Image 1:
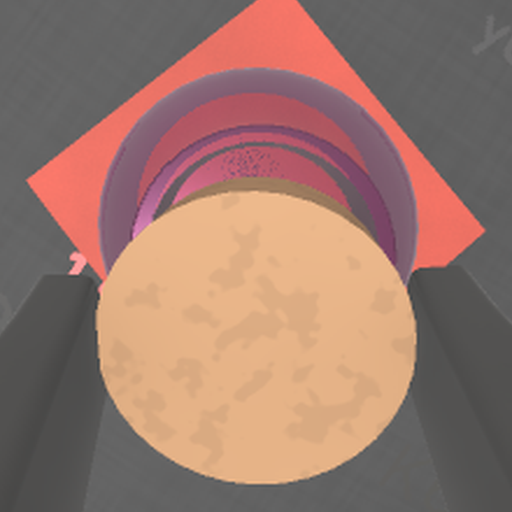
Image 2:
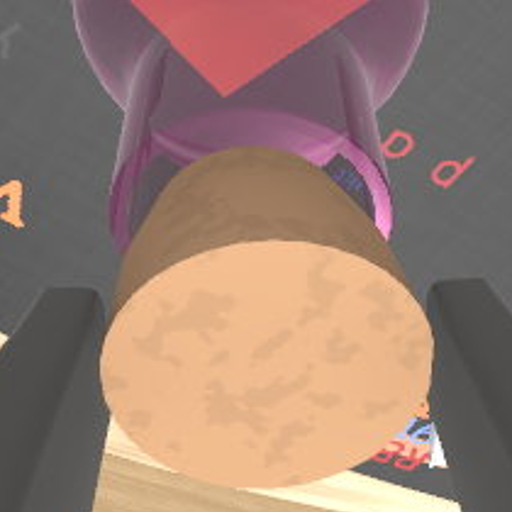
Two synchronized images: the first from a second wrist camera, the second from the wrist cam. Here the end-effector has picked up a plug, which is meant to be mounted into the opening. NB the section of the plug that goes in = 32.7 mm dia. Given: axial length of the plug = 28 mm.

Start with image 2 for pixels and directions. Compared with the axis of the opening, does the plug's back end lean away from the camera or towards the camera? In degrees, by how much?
Towards, 10°
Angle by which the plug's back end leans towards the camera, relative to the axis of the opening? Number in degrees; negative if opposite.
10
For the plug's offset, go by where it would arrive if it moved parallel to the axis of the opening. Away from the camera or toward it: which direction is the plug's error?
Toward the camera.
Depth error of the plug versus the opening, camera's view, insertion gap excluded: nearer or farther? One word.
nearer
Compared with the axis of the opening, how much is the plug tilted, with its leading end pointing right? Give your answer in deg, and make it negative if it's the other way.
-3
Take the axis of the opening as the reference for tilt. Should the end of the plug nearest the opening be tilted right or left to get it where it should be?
right
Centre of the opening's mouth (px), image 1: (263, 257)
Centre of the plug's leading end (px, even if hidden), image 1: (264, 273)
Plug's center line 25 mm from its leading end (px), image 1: (255, 336)
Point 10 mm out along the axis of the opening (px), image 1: (264, 265)
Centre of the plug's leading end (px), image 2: (251, 235)
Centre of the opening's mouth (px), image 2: (251, 226)
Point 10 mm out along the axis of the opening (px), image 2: (252, 278)
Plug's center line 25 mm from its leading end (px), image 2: (266, 359)
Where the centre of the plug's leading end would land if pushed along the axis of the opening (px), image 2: (250, 215)
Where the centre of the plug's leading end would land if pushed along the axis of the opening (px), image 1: (263, 270)
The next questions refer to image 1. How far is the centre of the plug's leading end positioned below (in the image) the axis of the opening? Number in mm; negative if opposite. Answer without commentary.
1.9
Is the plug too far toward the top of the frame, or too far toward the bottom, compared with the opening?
Too far toward the bottom
